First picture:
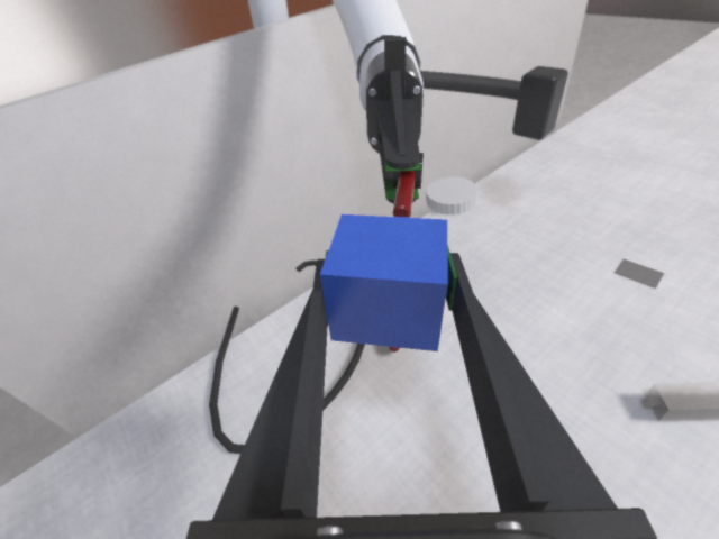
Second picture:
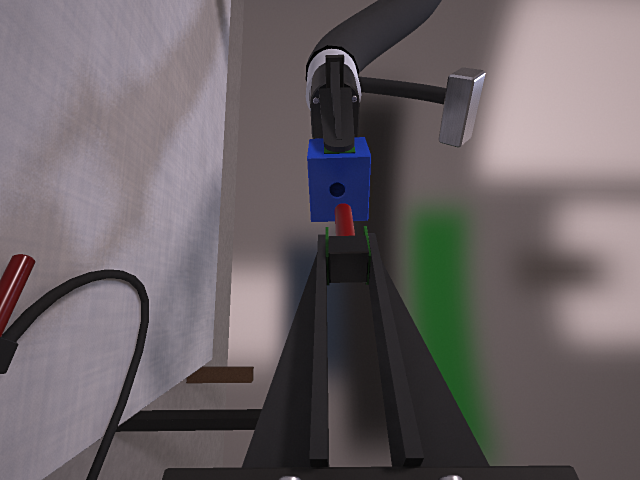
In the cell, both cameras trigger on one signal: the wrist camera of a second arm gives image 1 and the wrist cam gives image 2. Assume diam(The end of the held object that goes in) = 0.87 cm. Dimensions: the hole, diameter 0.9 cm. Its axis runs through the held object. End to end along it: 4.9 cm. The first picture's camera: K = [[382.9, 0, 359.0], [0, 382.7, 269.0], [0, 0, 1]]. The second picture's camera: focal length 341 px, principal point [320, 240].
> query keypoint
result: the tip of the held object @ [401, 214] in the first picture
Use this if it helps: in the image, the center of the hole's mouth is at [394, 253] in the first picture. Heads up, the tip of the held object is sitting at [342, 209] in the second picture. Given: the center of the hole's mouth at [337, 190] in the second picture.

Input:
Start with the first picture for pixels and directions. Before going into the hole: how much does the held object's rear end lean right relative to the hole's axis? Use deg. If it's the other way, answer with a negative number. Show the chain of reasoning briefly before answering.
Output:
Tip at [401, 214]
30 mm back along its center line: [406, 182]
If it were straight, that would be at [406, 182]
The difference has a component of 0.0 px right
At about 1.92 px/mm, that's 0.0 / 1.92 = 0.0 mm
Its rear end leans asin(0.0 / 30) = 0° that way
So: 0

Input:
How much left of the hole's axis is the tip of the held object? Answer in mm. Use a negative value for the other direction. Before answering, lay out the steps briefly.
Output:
Tip at [401, 214], hole at [394, 253]
Gap along the axis ≈ 25.9 mm
Pushed straight in, it lands at [396, 249]
Its miss has a component of 1.5 px right
Scale that way ≈ 2.4 px/mm
Offset = 1.5 / 2.4 = 0.6 mm
So: -0.6
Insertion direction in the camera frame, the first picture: [-0.16, 0.67, -0.73]
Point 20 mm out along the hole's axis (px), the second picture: [338, 206]
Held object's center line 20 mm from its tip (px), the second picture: [344, 229]
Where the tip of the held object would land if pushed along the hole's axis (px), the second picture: [340, 188]

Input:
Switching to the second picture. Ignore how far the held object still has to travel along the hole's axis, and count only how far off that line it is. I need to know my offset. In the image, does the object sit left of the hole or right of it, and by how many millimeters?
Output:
Right of it, 2.1 mm

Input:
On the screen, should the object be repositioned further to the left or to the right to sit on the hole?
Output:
It should be repositioned further to the left.
